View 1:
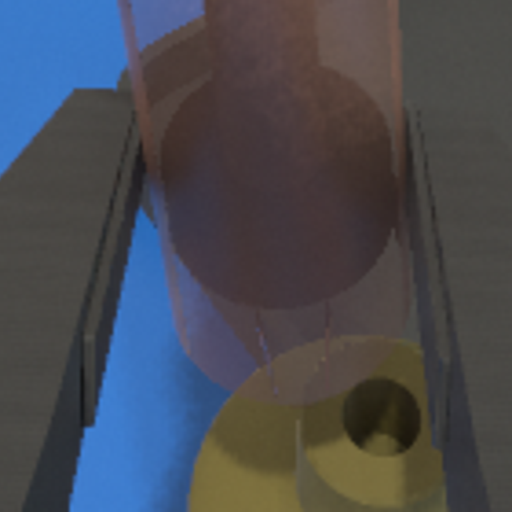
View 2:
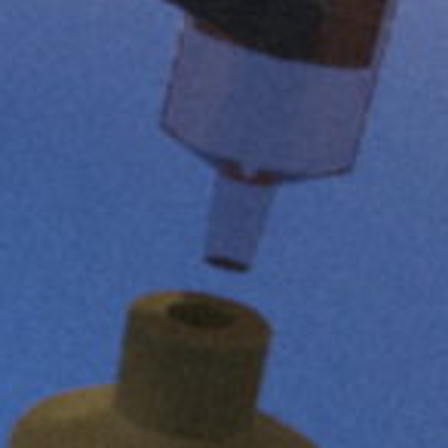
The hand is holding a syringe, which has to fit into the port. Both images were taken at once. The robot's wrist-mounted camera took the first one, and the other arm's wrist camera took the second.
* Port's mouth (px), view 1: (381, 416)
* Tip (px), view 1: (300, 381)
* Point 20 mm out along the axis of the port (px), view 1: (396, 261)
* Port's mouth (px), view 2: (200, 315)
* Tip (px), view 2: (226, 264)
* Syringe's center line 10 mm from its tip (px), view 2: (253, 157)
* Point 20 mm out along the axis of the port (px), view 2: (240, 96)
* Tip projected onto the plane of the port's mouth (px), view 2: (220, 294)
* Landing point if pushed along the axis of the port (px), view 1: (300, 402)
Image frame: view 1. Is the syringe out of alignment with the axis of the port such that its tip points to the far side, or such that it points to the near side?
Near side
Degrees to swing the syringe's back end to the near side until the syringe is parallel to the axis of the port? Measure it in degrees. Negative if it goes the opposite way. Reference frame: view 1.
3
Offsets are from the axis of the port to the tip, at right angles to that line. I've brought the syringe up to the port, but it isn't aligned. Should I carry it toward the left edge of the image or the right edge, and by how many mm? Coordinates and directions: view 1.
The right edge, 6.4 mm
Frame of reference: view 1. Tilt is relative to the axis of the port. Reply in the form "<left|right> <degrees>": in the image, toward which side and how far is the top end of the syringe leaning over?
left 5
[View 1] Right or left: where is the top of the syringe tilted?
left
